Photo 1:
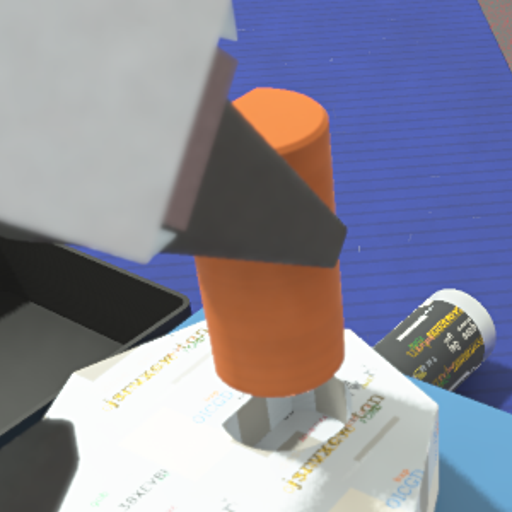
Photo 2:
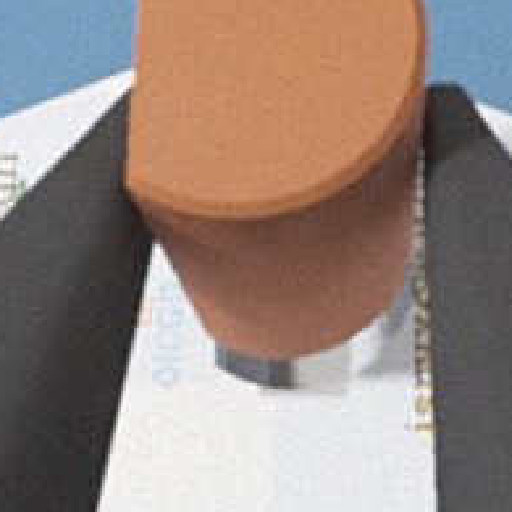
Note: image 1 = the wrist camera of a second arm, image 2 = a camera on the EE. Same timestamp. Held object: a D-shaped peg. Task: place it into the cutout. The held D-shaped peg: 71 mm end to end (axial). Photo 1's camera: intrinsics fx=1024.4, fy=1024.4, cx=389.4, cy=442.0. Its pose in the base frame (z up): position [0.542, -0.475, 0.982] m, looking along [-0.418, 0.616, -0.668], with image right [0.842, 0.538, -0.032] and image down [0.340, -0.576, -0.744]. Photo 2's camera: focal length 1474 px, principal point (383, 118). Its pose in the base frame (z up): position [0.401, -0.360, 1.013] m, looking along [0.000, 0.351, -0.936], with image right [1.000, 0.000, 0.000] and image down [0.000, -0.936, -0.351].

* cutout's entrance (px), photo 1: (286, 406)
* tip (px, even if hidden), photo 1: (279, 358)
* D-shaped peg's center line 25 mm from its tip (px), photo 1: (270, 283)
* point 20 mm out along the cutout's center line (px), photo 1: (279, 351)
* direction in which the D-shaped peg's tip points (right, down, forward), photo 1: [0.03, 0.74, 0.67]
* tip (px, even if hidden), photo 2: (284, 232)
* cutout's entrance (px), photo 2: (292, 264)
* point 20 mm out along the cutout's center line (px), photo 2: (284, 228)
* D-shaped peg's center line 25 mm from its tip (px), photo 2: (272, 178)
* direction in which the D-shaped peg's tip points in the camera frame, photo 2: [0.00, 0.35, 0.94]
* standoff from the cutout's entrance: 17.7 mm
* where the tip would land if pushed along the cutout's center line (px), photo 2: (292, 264)
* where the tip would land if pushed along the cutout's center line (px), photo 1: (286, 406)
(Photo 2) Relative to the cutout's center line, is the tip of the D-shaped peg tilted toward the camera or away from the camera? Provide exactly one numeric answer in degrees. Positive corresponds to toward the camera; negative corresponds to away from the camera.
0.0
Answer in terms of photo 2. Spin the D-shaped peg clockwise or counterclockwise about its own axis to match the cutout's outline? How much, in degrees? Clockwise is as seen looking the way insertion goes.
0.0°
